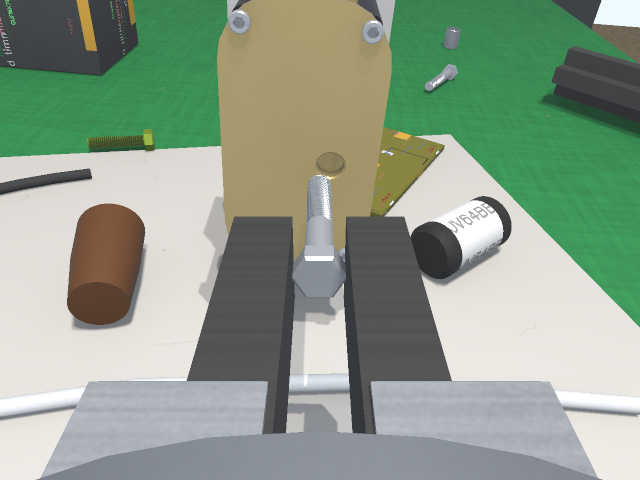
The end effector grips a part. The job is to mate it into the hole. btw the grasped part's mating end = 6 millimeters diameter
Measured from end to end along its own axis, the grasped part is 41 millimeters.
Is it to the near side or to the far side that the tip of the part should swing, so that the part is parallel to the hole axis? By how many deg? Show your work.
Tip at (319, 184)
30 mm back along its center line: (319, 247)
If it were straight, that would be at (316, 258)
The difference has a component of 11.3 px to the near side
At about 3.82 px/mm, that's 11.3 / 3.82 = 3.0 mm
Its rear end leans asin(3.0 / 30) = 6° that way, so its tip points to the far side
So: near side, 6°
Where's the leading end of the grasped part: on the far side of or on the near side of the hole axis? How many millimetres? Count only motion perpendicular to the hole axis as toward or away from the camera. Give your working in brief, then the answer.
Tip at (319, 184), hole at (330, 165)
Gap along the axis ≈ 5.8 mm
Pushed straight in, it lands at (319, 173)
Its miss has a component of 8.1 px to the far side
Scale that way ≈ 3.38 px/mm
Offset = 8.1 / 3.38 = 2.4 mm
So: far side, 2.4 mm
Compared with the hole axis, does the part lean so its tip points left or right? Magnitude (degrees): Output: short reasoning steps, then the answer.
Tip at (319, 184)
30 mm back along its center line: (319, 247)
If it were straight, that would be at (316, 258)
The difference has a component of 3.0 px right
At about 4.85 px/mm, that's 3.0 / 4.85 = 0.6 mm
Its rear end leans asin(0.6 / 30) = 1° that way, so its tip points left
So: left, 1°
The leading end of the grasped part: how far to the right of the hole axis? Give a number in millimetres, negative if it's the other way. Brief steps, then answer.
Tip at (319, 184), hole at (330, 165)
Gap along the axis ≈ 5.8 mm
Pushed straight in, it lands at (319, 173)
Its miss has a component of 10.6 px left
Scale that way ≈ 3.83 px/mm
Offset = 10.6 / 3.83 = 2.8 mm
So: -2.8
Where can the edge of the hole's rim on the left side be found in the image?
(316, 165)
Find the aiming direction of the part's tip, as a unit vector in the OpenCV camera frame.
[0.00, -0.52, 0.86]
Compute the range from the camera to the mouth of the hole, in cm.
13.8 cm
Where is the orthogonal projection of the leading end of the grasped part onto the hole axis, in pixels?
(330, 176)
